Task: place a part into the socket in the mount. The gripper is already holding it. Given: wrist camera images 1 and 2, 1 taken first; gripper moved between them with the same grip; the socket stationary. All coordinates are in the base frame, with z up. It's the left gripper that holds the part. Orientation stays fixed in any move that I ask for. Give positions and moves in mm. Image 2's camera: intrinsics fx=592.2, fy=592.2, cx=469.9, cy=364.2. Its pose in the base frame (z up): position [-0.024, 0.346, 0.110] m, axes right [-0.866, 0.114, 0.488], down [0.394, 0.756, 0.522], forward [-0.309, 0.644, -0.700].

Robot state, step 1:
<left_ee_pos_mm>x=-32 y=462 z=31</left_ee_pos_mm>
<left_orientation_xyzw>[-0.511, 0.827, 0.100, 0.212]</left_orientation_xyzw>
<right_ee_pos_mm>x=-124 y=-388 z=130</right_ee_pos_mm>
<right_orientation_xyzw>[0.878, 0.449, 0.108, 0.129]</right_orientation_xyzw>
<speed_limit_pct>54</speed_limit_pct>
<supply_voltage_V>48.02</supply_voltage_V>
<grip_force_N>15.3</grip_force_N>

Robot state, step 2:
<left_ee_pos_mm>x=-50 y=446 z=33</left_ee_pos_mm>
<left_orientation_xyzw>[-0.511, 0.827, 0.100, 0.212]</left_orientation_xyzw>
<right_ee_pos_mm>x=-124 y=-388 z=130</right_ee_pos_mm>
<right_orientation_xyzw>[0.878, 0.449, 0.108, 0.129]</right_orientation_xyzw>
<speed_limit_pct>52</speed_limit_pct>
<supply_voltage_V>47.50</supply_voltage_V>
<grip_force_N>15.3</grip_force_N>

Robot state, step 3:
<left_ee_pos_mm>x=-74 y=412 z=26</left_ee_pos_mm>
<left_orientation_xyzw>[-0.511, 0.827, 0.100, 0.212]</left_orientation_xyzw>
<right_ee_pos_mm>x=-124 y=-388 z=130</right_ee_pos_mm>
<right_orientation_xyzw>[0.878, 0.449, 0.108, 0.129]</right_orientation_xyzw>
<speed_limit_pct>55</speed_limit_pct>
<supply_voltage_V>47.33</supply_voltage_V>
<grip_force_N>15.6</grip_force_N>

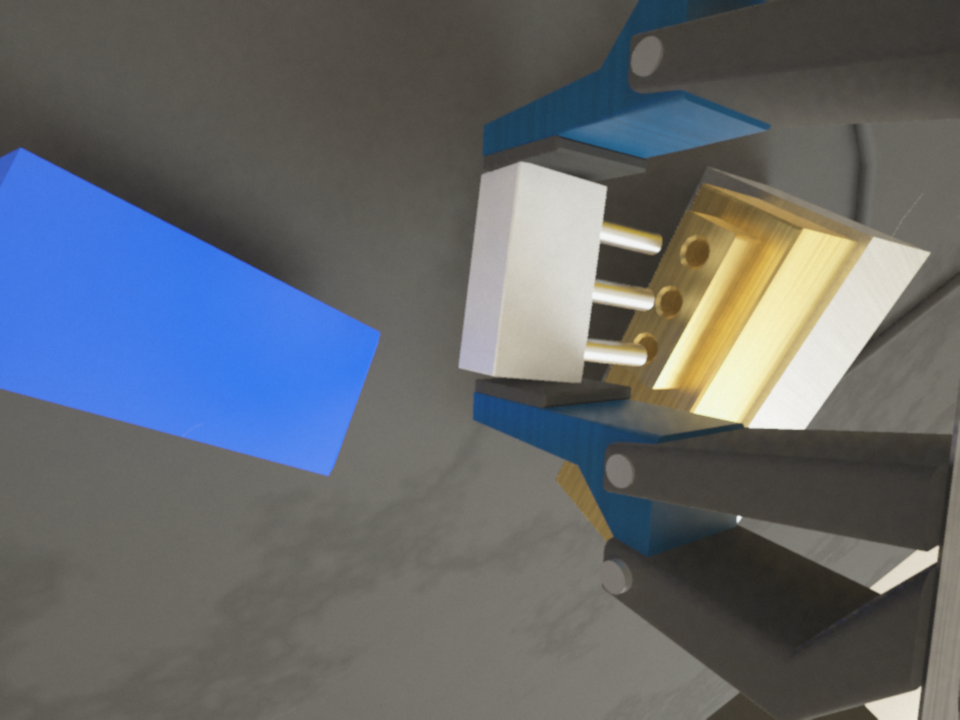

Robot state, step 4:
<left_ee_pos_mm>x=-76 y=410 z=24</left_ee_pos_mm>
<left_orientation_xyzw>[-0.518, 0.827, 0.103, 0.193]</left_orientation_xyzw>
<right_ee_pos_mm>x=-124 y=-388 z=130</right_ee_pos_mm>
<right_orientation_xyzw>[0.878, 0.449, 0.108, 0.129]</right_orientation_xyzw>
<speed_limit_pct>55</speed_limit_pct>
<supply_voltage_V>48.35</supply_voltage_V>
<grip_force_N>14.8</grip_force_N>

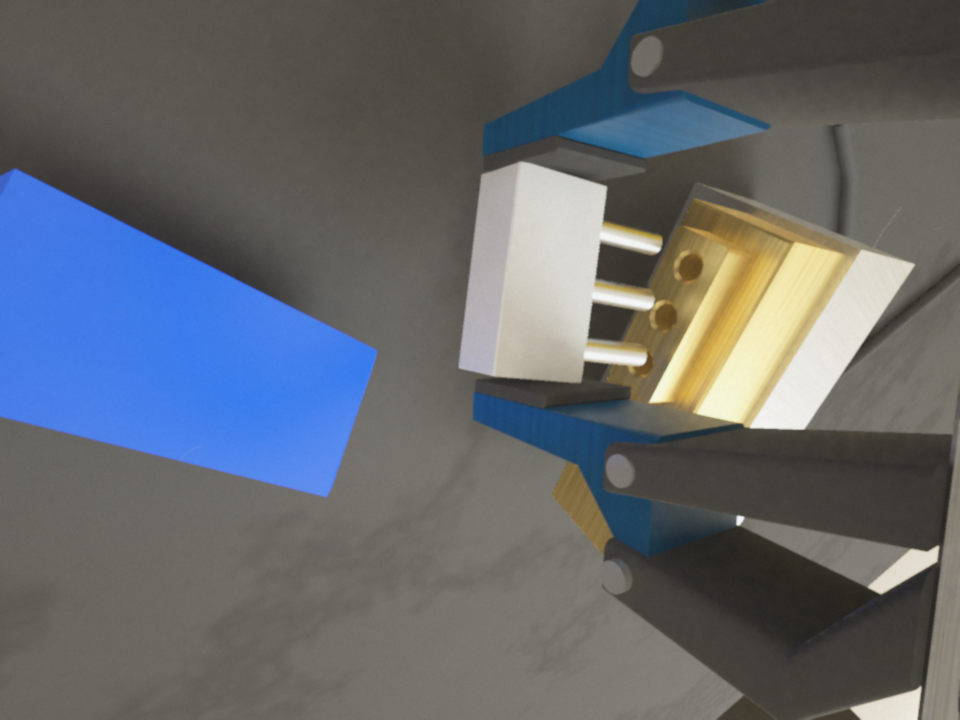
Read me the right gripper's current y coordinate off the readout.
-388 mm

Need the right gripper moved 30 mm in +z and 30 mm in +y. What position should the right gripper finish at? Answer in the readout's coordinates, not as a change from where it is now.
x=-124 y=-358 z=160

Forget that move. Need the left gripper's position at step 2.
x=-50 y=446 z=33
